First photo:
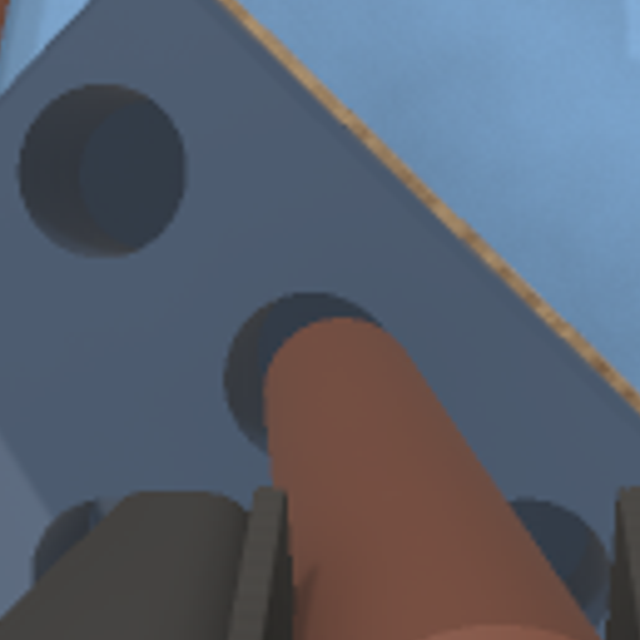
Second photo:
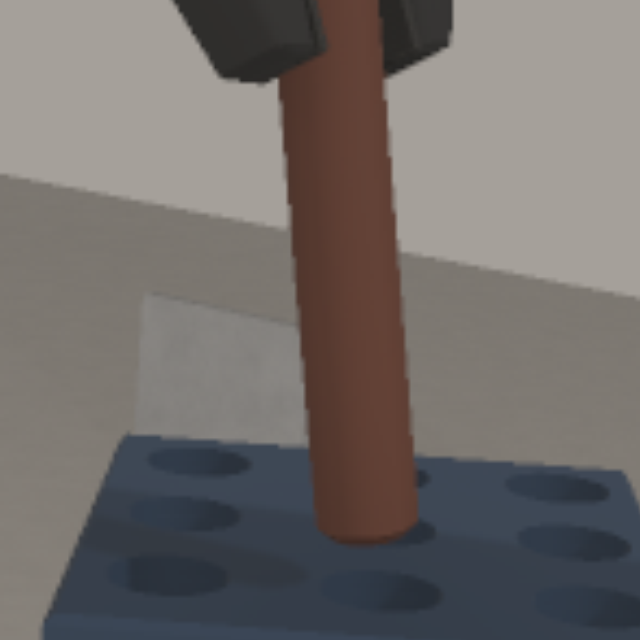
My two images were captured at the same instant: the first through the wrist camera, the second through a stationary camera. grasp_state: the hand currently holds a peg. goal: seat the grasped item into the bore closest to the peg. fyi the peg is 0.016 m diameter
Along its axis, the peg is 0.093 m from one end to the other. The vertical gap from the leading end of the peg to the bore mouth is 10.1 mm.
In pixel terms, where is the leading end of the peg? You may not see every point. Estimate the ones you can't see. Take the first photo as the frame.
(340, 390)

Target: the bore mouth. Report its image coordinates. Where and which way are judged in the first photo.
(311, 380)

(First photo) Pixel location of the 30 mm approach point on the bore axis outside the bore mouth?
(280, 420)

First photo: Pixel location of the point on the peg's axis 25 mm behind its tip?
(360, 446)

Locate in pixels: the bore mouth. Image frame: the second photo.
(380, 590)

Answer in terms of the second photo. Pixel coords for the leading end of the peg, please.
(368, 532)

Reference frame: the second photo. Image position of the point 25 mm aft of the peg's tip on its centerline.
(355, 376)

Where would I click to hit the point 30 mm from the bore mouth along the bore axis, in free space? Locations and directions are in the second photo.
(394, 402)

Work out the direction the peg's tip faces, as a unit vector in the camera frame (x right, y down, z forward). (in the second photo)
[0.08, 0.99, 0.15]

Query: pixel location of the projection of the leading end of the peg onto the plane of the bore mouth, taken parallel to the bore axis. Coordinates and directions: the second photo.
(363, 595)

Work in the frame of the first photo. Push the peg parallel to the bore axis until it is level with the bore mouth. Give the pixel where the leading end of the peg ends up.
(347, 379)

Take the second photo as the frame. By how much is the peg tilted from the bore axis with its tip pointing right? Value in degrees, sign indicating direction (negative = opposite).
8.6

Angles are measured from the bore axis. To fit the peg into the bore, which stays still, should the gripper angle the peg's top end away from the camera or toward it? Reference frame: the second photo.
Angle the top end 3.3 degrees away from the camera.

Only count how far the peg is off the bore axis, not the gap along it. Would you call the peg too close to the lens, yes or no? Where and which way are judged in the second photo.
Yes

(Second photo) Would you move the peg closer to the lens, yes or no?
No
